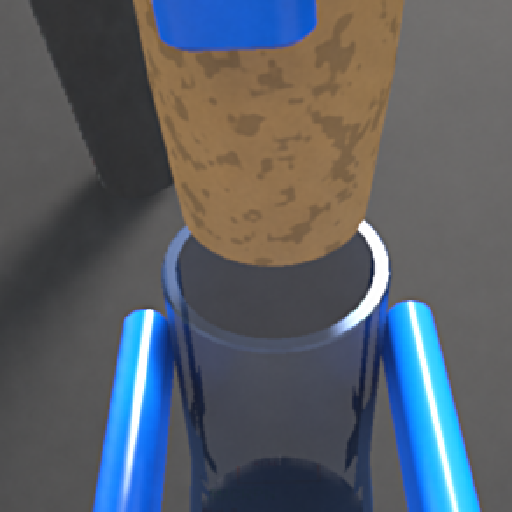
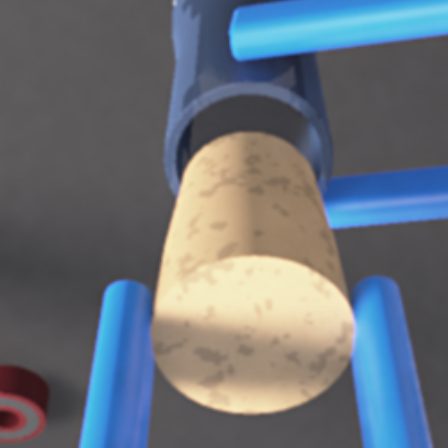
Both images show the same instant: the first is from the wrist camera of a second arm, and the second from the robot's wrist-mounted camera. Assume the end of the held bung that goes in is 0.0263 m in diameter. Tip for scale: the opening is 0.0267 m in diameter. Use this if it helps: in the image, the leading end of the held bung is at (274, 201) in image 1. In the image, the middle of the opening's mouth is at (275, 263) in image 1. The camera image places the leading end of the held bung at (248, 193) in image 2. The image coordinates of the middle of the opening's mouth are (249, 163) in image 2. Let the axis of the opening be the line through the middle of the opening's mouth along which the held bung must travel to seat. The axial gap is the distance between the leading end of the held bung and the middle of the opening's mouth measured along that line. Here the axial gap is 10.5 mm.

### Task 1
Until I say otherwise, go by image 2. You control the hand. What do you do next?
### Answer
It's lined up and straight, so push it straight in.
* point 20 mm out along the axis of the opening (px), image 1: (272, 138)
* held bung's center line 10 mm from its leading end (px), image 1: (272, 134)
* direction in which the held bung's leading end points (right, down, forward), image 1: [0.04, 0.67, 0.74]
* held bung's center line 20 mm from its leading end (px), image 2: (250, 261)
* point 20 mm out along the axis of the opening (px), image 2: (250, 223)
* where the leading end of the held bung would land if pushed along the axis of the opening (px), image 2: (248, 163)
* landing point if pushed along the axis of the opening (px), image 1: (275, 263)
